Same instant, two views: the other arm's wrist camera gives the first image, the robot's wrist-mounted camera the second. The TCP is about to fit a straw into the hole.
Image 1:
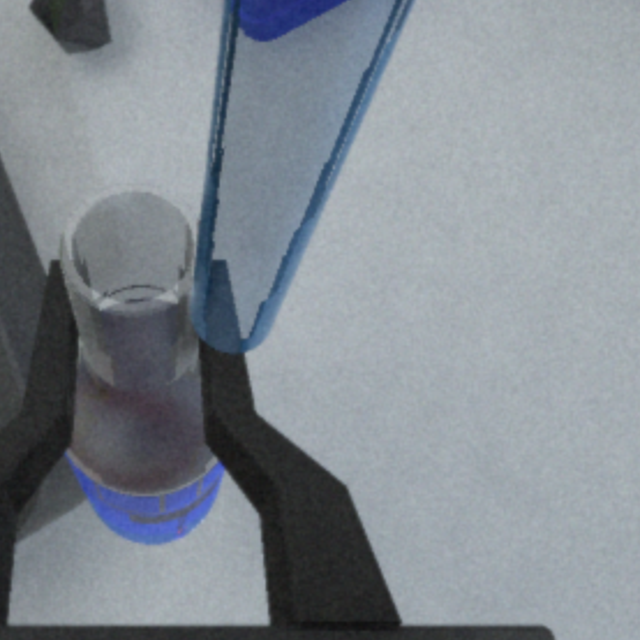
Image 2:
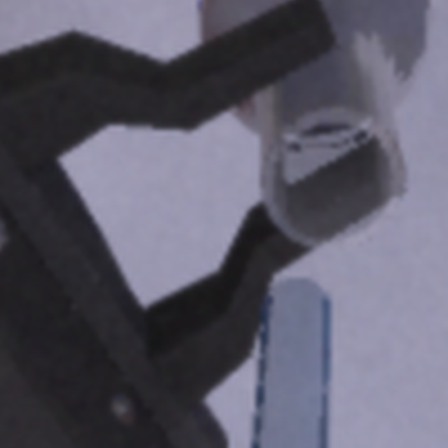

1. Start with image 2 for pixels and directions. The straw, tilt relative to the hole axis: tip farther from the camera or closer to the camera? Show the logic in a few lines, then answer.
Tip at (297, 308)
20 mm back along its center line: (293, 391)
If it were straight, that would be at (302, 386)
The difference has a component of 4.6 px farther from the camera
At about 6.63 px/mm, that's 4.6 / 6.63 = 0.7 mm
Its tail end leans asin(0.7 / 20) = 2° that way, so its tip points closer to the camera
So: Closer
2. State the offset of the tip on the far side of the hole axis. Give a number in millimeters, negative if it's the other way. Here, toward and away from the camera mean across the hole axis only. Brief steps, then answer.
Image 2: tip at (297, 308), hole at (332, 183)
Image 1: tip at (231, 310), hole at (132, 243)
Let g be the gap along the axis, d the offset away from image 2's camera, and s the offset to the right in image 2
s ≈ -6.4 mm
In image 2 it looks 15.5 mm out along the axis: 0.42 g + 0.91 d + 0.04 s = 15.5
In image 1 it looks -8.6 mm out along the axis: 0.47 g - 0.39 d + 0.79 s = -8.6
Solving: g = 4.9 mm, d = 15.0 mm
So: 15.0
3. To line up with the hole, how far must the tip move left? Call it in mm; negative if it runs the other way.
-6.4
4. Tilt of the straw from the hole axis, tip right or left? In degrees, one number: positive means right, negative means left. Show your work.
Tip at (297, 308)
20 mm back along its center line: (293, 391)
If it were straight, that would be at (302, 386)
The difference has a component of 9.7 px left
At about 7.67 px/mm, that's 9.7 / 7.67 = 1.3 mm
Its tail end leans asin(1.3 / 20) = 4° that way, so its tip points right
So: 4
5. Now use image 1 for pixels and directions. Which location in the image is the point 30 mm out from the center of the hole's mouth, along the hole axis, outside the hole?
(119, 97)
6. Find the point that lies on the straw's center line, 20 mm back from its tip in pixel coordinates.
(251, 238)
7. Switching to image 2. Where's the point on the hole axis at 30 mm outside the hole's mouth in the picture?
(345, 295)
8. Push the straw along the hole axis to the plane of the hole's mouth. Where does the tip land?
(296, 291)
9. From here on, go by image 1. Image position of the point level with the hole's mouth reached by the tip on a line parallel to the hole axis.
(229, 326)
